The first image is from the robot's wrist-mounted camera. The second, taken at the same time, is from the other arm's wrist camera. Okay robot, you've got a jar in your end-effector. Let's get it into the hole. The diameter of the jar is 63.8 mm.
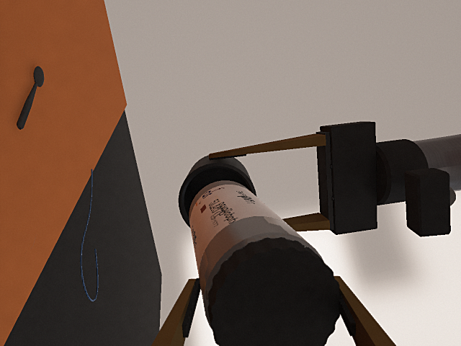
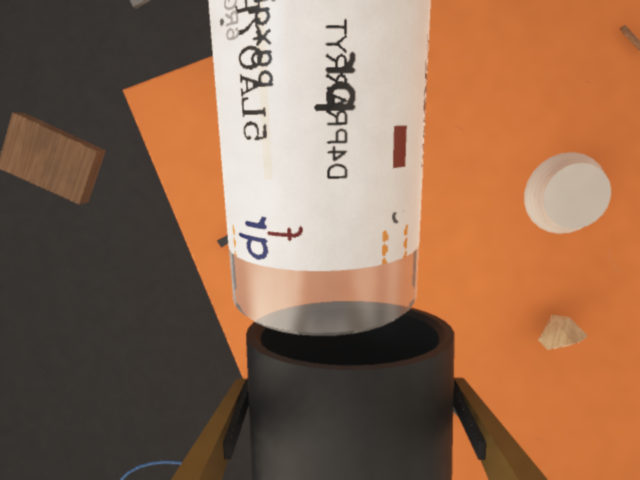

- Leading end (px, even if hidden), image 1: (223, 214)
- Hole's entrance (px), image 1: (217, 201)
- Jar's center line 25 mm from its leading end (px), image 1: (228, 222)
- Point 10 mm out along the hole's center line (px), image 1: (217, 204)
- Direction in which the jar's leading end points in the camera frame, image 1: [-0.18, -0.16, 0.97]
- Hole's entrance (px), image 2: (348, 327)
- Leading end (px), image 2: (324, 294)
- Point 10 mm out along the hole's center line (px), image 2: (348, 300)
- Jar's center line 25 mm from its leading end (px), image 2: (323, 226)
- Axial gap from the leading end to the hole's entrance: 0.0138 m
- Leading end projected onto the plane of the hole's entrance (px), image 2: (325, 331)
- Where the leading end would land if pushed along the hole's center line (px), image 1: (223, 209)

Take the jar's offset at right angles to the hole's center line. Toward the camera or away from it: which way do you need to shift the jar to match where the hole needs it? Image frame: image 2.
Away

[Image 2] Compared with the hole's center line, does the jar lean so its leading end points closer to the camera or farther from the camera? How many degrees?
9 degrees farther

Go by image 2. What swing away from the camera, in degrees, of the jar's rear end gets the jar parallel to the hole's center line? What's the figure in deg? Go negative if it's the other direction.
9

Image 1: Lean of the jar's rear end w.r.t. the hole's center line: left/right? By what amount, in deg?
9 degrees right

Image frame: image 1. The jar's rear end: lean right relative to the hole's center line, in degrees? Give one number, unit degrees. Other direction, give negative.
9
